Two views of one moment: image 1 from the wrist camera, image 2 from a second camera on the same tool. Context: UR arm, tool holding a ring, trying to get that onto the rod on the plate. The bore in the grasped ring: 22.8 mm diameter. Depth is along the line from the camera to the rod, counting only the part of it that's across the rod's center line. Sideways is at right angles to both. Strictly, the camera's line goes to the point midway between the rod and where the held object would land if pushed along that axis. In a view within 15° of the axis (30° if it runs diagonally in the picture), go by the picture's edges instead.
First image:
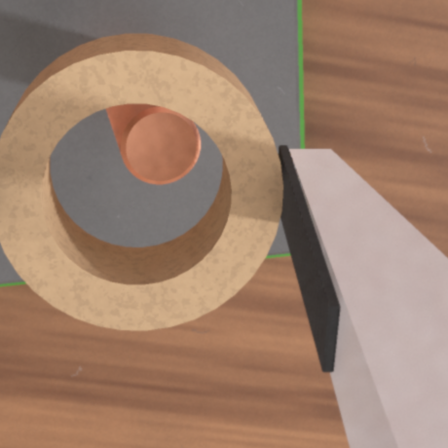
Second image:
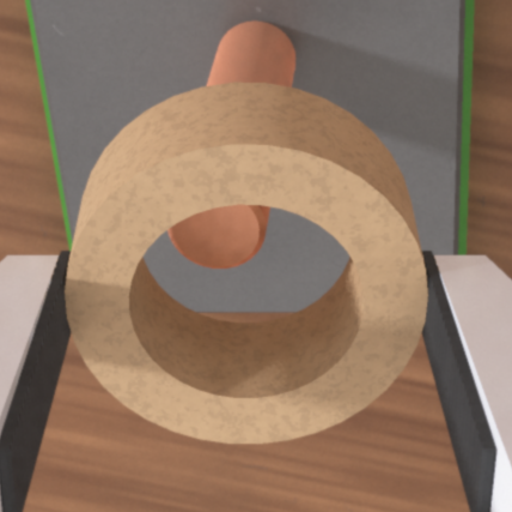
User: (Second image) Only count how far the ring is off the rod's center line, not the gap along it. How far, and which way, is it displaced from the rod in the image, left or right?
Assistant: 3.4 mm right
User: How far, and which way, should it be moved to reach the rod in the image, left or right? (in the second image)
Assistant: 3.4 mm left
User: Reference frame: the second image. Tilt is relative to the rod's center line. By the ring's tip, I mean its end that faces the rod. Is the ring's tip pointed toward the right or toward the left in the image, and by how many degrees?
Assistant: Toward the left, 6°
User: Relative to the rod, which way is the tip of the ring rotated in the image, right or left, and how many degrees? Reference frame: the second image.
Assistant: Left, 6 degrees
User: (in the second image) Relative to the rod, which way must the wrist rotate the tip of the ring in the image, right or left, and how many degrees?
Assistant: Right, 6 degrees
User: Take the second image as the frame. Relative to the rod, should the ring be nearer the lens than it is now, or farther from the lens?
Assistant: Farther
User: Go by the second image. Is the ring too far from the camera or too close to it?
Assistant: Too close to the camera, by 2.3 mm.
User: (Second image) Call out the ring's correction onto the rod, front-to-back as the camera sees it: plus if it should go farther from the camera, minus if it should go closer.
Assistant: +2.3 mm
